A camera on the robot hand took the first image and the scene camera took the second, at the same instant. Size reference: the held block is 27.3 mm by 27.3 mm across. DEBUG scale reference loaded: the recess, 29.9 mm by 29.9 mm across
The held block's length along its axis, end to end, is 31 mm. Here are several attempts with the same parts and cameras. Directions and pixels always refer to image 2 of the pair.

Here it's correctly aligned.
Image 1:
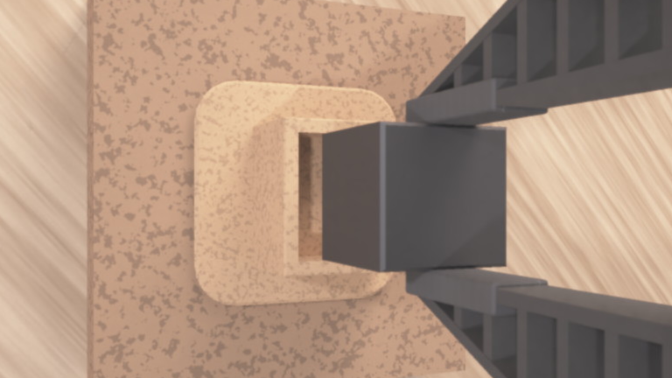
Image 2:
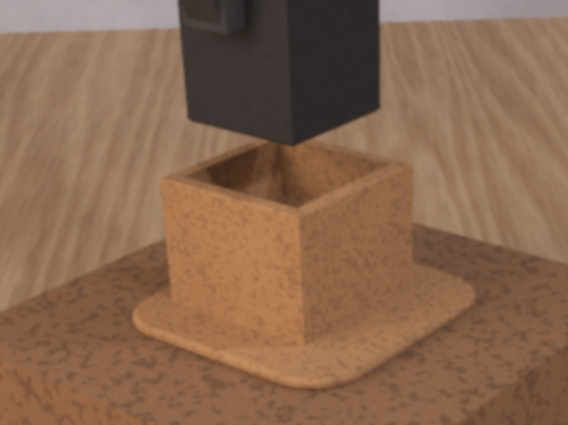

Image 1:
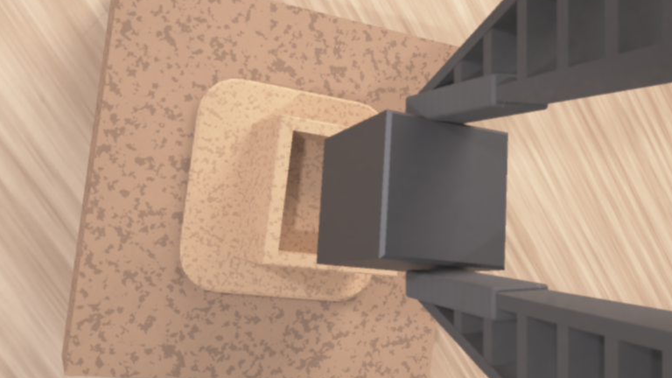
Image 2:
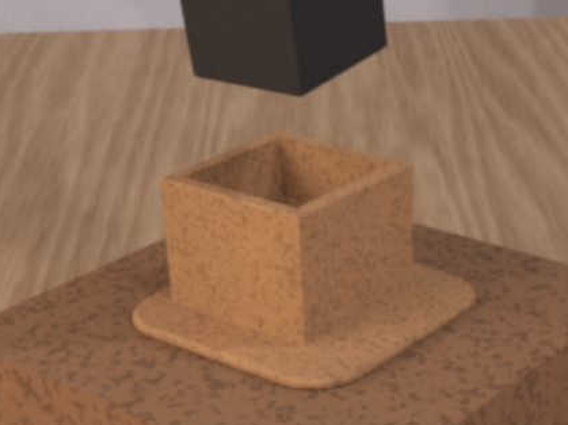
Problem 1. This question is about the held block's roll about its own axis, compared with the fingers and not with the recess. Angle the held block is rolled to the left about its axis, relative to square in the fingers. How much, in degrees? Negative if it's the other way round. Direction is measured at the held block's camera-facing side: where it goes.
6.9

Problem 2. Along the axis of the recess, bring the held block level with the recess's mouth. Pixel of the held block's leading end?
(296, 167)
